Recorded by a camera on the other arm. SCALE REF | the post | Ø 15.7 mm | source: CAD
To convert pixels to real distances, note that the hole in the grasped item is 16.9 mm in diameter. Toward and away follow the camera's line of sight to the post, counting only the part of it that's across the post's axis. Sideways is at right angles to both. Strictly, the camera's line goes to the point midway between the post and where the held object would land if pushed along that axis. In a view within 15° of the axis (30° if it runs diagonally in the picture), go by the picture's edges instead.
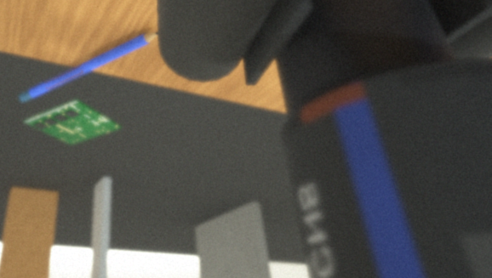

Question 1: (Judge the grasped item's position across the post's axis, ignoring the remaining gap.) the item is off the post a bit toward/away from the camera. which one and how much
toward, 2 mm

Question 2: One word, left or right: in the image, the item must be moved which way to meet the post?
left

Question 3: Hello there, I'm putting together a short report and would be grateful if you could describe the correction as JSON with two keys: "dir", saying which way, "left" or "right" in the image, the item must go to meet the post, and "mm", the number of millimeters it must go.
{"dir": "left", "mm": 2}

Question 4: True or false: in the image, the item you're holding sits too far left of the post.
False
